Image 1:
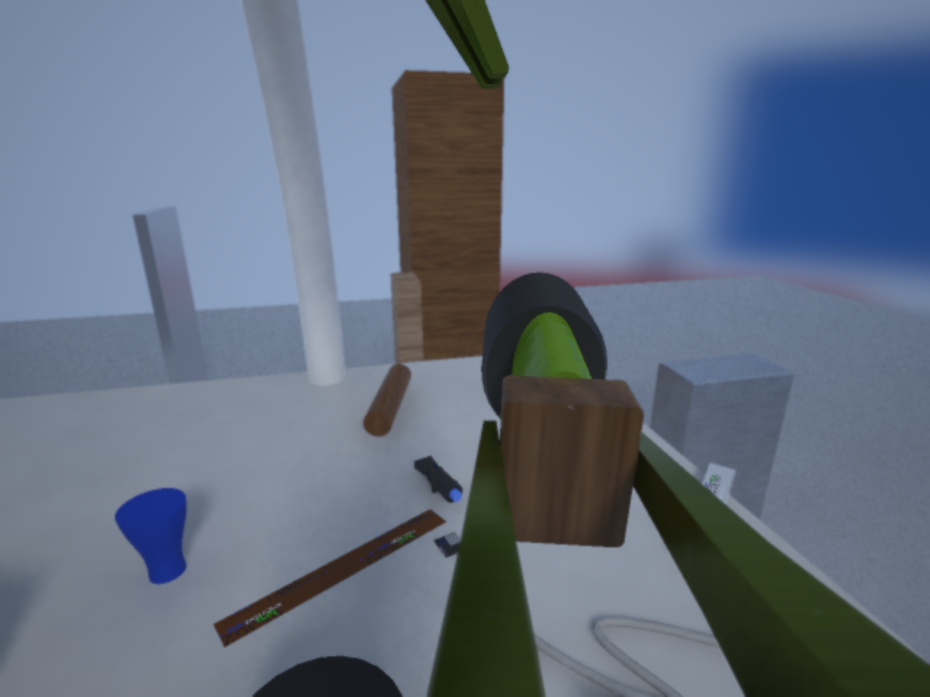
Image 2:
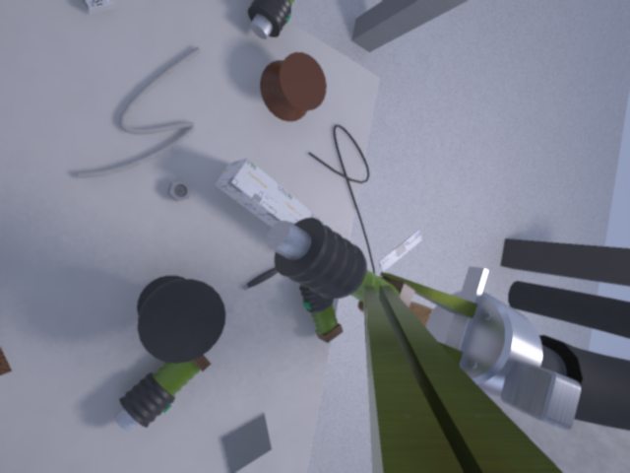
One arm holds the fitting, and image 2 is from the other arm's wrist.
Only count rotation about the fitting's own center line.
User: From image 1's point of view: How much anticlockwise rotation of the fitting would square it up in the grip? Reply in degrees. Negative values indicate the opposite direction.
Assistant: +1
